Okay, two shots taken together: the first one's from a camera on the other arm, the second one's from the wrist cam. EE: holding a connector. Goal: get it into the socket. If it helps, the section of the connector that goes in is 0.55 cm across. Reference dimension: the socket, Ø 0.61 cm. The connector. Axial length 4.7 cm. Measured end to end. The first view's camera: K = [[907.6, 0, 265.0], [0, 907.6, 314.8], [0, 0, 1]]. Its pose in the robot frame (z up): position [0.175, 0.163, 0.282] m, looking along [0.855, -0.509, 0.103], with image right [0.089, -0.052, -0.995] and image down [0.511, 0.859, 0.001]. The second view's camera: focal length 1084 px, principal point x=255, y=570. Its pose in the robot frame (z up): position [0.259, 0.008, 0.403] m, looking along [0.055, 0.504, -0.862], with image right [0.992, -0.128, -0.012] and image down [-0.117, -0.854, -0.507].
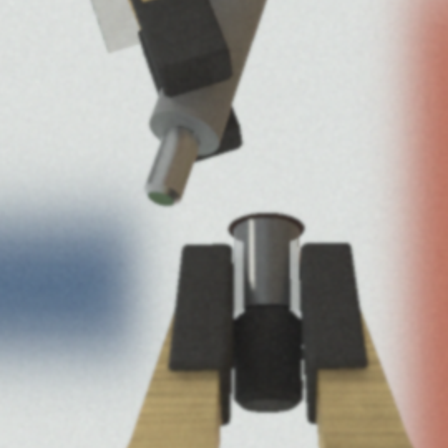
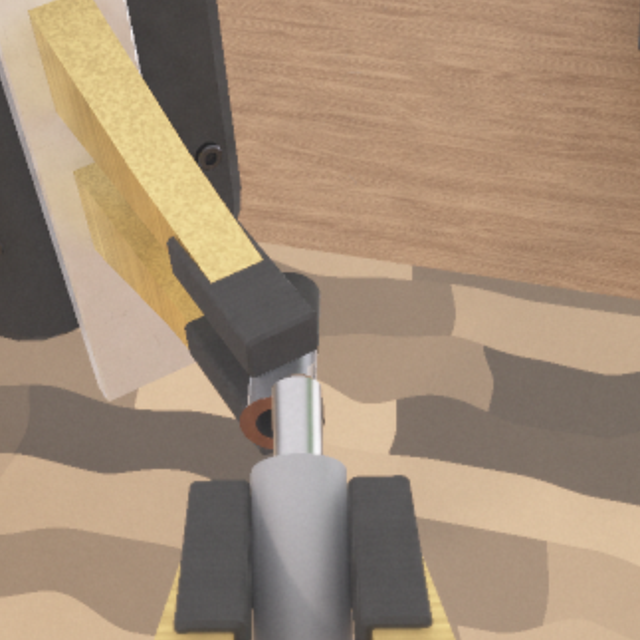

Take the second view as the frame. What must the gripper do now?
Swing the connector's tail end 4.7 degrees left and 15.1 degrees toward the camera, pivoting on its tip. Shift the connector 1.7 mm left and 14.9 mm away from the camera. Then slide it straight in.
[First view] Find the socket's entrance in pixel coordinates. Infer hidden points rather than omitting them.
x=266, y=229
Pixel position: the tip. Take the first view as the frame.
x=160, y=199
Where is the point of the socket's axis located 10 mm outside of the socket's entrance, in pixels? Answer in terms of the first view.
x=265, y=162
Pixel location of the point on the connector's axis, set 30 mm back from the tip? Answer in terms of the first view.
x=220, y=30
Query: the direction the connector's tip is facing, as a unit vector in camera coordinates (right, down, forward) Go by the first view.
[-0.26, 0.89, -0.37]
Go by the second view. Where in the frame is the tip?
x=296, y=381
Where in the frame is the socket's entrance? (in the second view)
x=279, y=424
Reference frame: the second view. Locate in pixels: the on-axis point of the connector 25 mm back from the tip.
x=301, y=596
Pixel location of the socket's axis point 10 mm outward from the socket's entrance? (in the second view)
x=275, y=487
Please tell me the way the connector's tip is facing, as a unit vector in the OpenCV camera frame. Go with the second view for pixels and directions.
[-0.01, -0.95, 0.31]
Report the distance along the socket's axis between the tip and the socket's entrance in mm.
6.4 mm
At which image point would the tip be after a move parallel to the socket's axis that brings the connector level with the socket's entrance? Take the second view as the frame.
x=299, y=340
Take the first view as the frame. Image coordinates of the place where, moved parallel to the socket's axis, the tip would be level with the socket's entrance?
x=159, y=241
